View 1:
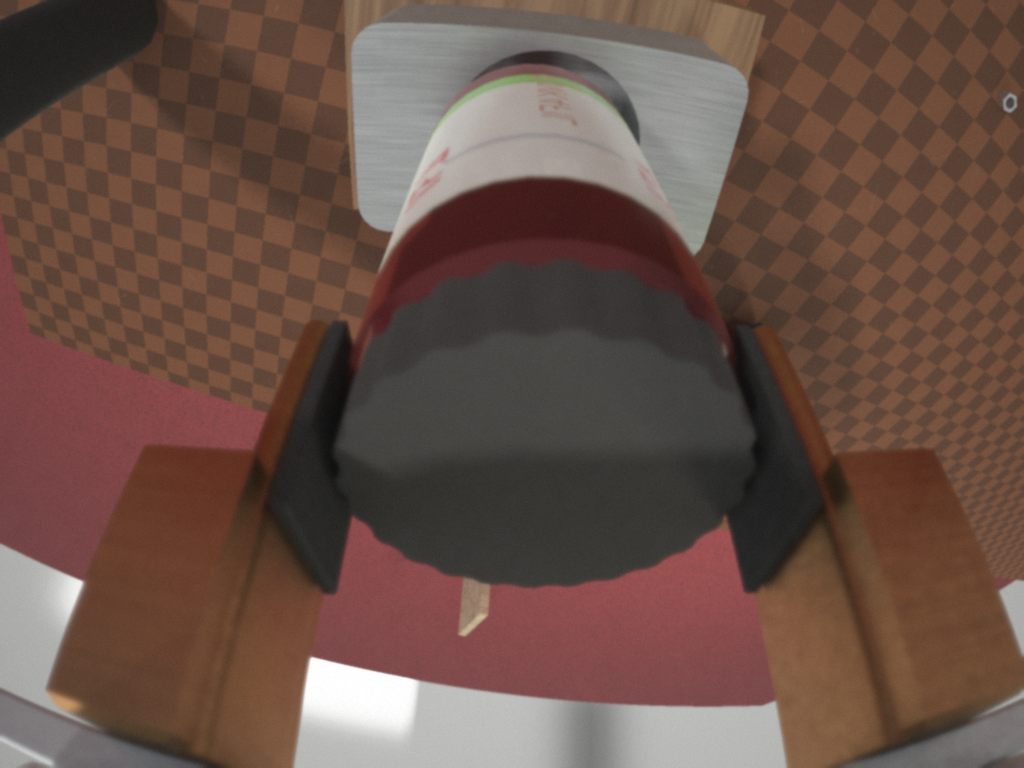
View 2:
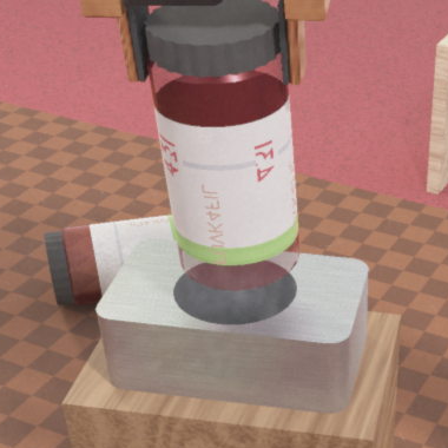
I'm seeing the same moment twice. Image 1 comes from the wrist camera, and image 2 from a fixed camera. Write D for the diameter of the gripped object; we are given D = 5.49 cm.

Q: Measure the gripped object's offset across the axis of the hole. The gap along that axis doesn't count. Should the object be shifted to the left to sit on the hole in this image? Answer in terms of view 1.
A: No
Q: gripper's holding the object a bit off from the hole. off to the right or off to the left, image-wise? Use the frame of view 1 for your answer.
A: to the left
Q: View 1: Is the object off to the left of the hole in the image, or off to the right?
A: It's off to the left.
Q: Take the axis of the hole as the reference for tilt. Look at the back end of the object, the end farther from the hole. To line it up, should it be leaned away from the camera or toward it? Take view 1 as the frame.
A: Away
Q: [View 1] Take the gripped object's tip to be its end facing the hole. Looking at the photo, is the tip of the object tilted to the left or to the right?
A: To the left.
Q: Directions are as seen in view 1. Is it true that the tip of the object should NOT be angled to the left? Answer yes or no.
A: yes
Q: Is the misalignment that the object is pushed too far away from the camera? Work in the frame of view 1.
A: No
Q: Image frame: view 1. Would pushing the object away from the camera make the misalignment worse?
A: No
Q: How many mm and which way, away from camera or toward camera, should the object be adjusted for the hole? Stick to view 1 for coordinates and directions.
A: 2.1 mm away from the camera.
